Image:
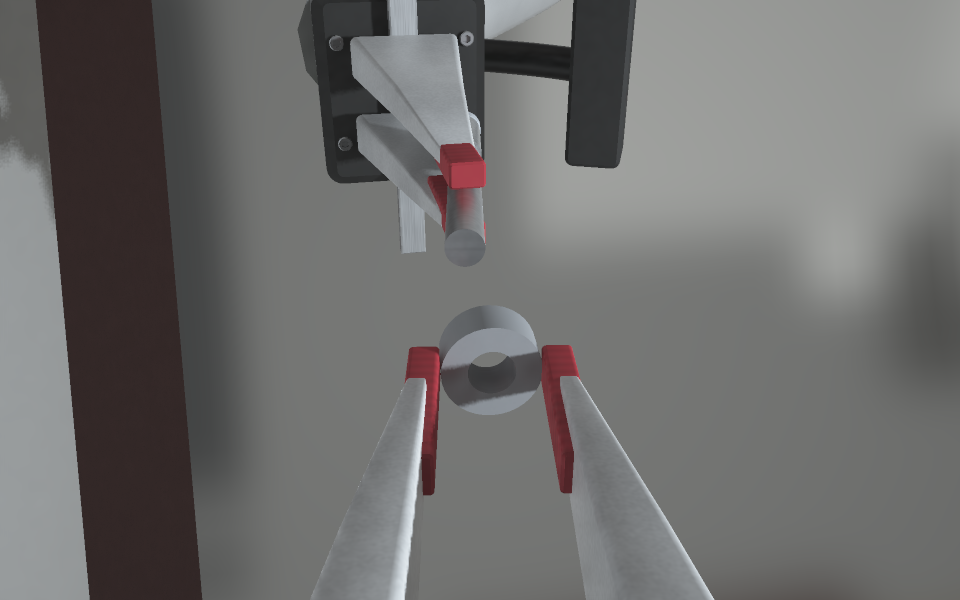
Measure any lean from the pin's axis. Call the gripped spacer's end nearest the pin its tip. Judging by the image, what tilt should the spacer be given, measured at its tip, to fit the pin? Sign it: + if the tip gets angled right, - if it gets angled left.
4°
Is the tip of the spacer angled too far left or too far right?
Too far left
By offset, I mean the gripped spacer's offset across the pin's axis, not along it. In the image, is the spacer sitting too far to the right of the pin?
Yes
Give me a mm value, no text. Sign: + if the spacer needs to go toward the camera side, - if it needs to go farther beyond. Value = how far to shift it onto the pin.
21.8
